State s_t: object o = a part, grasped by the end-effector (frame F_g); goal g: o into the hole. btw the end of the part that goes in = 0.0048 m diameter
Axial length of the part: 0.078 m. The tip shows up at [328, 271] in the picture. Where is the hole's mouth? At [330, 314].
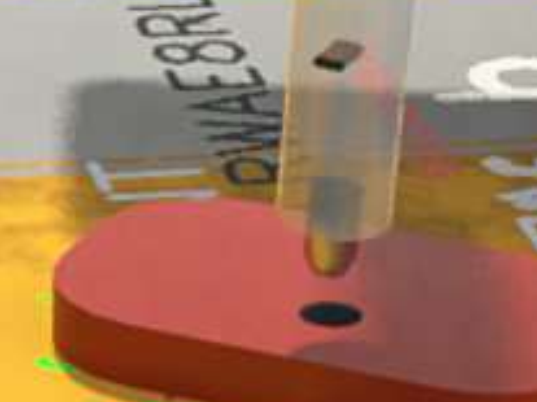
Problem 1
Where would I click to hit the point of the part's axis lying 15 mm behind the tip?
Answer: [343, 116]

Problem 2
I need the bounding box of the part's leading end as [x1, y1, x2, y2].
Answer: [310, 264, 345, 278]

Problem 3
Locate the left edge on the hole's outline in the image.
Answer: [300, 312]

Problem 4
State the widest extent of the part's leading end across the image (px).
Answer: 35 px

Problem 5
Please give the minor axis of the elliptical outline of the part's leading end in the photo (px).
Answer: 14 px

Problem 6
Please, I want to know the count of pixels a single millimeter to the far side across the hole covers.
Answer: 4.5

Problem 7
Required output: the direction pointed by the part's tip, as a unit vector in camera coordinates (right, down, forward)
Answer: [-0.10, 0.91, 0.40]

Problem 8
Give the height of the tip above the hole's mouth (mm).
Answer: 6 mm

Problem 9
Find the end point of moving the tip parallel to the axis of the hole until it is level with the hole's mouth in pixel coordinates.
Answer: [325, 334]

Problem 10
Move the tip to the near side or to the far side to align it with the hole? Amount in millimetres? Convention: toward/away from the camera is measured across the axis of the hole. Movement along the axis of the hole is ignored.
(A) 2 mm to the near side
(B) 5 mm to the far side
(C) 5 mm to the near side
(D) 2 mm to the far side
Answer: B
